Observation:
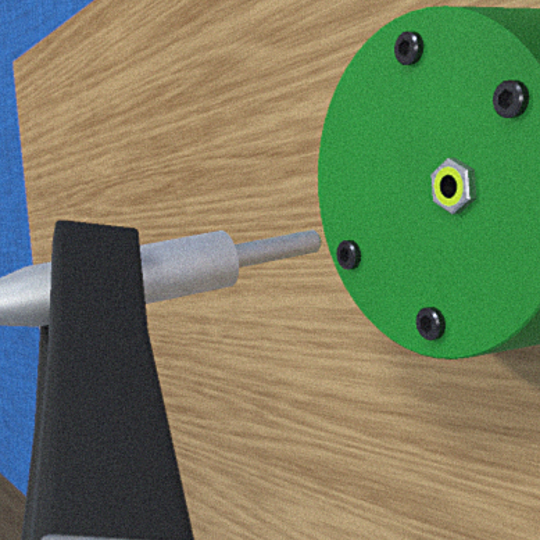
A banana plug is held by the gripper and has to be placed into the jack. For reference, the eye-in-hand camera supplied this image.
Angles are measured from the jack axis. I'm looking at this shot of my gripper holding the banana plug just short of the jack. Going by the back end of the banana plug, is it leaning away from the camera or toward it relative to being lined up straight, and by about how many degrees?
Away from the camera, 4°
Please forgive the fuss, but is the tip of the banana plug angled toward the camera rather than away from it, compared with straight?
Yes
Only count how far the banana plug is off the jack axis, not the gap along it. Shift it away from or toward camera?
Away
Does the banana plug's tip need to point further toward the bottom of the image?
Yes
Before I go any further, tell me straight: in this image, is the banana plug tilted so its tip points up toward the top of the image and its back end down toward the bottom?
Yes
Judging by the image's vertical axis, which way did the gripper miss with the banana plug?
Down
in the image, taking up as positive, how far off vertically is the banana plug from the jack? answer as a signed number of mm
-8 mm
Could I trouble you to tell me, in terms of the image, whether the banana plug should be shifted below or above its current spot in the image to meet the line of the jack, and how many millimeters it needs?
Above, 8 mm
